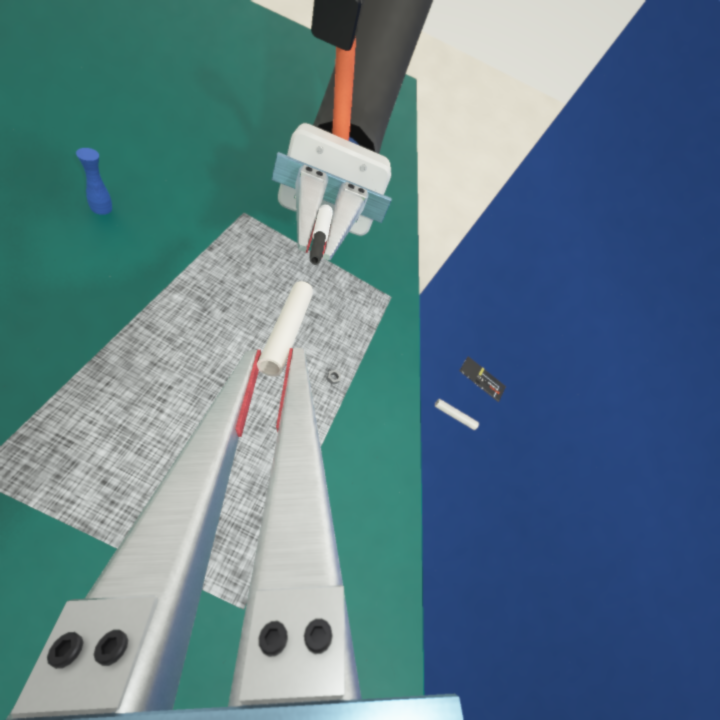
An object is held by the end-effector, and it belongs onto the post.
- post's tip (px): [314, 260]
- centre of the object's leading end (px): [303, 290]
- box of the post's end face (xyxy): [309, 255, 320, 264]
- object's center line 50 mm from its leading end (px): [270, 365]
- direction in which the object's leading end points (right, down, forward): [0.14, -0.68, 0.72]
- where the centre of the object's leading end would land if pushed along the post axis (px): [309, 264]
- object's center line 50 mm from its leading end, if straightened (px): [285, 361]
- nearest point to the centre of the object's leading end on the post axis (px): [309, 285]
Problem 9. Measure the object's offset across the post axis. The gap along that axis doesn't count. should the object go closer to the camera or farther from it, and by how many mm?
closer to the camera, 3.1 mm
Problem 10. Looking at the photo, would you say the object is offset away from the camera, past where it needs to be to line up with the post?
Yes
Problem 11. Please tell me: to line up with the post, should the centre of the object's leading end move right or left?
right
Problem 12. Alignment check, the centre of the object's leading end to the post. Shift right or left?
right
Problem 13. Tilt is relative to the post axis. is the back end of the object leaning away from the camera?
yes
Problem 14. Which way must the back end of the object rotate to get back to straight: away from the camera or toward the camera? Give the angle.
Toward the camera, 4.7°
